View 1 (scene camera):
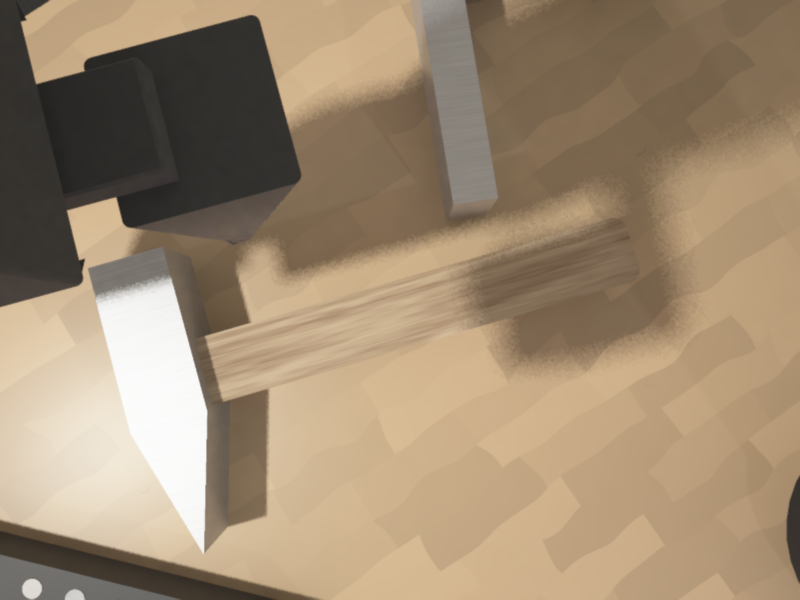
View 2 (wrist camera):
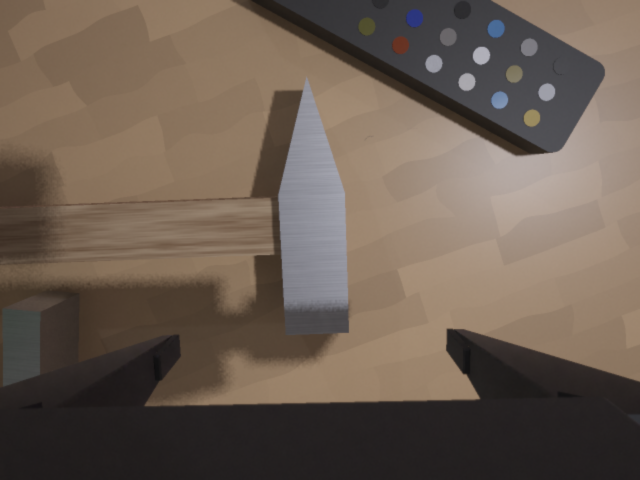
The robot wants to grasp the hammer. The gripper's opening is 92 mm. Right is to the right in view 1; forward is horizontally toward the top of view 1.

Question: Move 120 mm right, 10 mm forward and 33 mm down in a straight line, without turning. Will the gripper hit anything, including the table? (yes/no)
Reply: no
